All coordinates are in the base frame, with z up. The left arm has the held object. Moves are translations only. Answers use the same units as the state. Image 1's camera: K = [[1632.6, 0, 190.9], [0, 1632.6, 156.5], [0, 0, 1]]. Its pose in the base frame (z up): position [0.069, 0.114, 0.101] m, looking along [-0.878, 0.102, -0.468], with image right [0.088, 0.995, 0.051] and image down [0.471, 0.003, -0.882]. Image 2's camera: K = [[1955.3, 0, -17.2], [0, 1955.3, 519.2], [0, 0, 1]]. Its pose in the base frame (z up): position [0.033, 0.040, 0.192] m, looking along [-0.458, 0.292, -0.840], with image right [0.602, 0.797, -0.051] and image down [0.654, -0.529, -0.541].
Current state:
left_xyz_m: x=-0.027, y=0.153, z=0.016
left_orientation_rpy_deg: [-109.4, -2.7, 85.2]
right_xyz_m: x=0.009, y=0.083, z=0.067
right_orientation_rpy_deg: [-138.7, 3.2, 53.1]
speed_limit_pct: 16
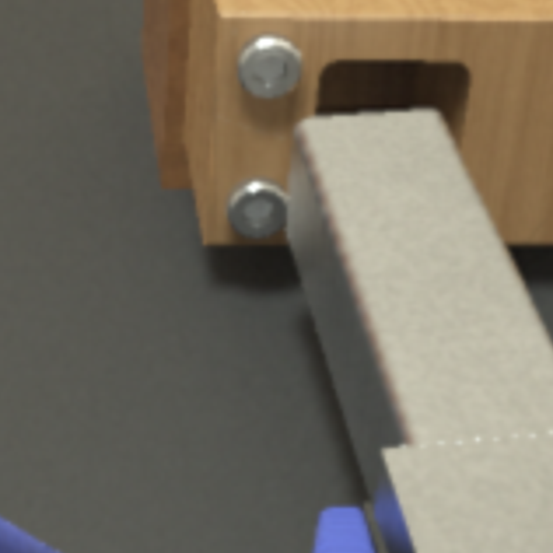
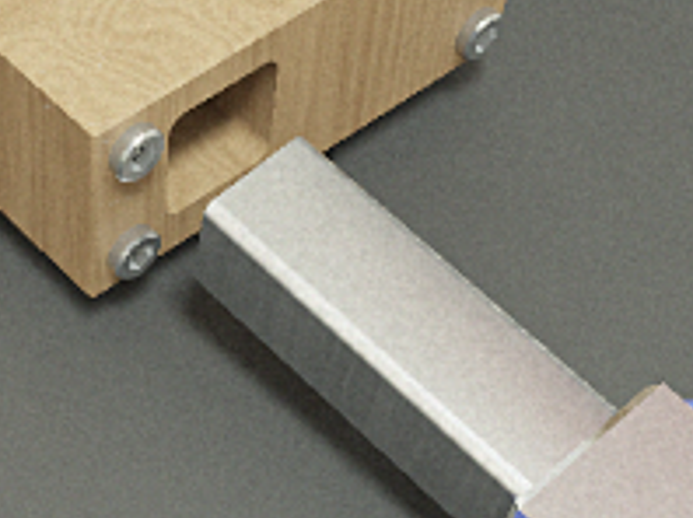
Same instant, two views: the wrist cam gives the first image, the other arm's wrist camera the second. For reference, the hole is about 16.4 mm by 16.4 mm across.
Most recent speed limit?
16%
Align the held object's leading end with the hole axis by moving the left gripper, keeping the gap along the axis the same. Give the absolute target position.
x=-0.027, y=0.158, z=0.016
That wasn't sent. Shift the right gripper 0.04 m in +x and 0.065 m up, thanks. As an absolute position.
x=0.049, y=0.083, z=0.132
